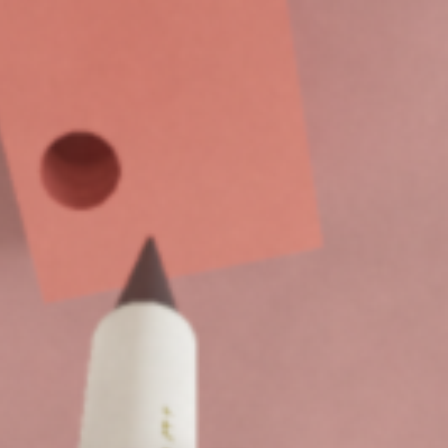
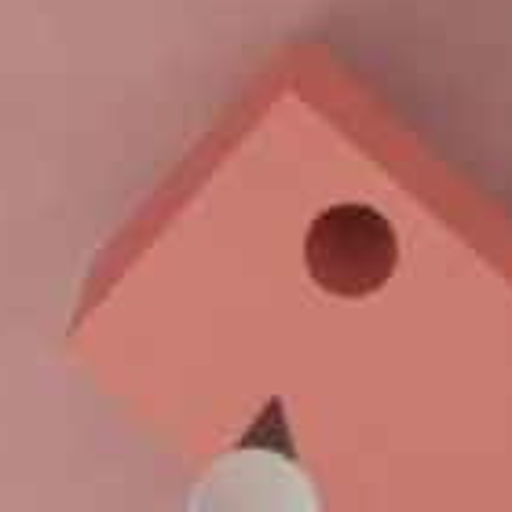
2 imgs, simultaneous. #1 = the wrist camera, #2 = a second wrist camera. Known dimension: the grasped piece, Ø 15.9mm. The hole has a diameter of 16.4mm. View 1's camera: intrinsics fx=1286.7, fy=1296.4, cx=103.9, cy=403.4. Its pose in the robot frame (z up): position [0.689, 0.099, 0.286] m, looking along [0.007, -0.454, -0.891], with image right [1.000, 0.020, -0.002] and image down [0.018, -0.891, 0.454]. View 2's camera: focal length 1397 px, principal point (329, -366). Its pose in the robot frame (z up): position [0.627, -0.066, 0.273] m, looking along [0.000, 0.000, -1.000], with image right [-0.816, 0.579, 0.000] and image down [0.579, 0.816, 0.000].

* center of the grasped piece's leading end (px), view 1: (150, 239)
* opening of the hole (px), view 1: (80, 171)
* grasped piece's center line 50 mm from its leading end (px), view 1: (140, 400)
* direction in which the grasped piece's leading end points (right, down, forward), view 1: [0.06, -0.57, 0.82]
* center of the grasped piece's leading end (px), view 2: (275, 401)
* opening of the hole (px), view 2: (350, 250)
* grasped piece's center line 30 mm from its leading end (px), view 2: (257, 497)
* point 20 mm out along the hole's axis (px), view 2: (352, 306)
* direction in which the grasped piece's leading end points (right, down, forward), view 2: [0.03, 0.14, 0.99]
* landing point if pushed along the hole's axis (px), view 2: (283, 288)
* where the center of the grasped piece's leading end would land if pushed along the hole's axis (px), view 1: (145, 179)

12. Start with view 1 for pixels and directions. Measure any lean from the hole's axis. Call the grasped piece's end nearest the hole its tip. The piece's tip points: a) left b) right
b

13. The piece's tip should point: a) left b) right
a

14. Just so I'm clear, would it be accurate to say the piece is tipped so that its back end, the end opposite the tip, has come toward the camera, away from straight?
No

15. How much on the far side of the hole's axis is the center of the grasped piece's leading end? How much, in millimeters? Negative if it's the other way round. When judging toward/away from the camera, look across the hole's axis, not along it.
1.9

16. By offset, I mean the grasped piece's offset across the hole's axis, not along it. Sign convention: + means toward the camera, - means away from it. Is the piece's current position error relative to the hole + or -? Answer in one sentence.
The error is -.

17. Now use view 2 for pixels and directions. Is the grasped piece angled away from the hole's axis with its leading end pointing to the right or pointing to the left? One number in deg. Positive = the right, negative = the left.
2

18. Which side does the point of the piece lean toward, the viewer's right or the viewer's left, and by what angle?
The viewer's right, 2°
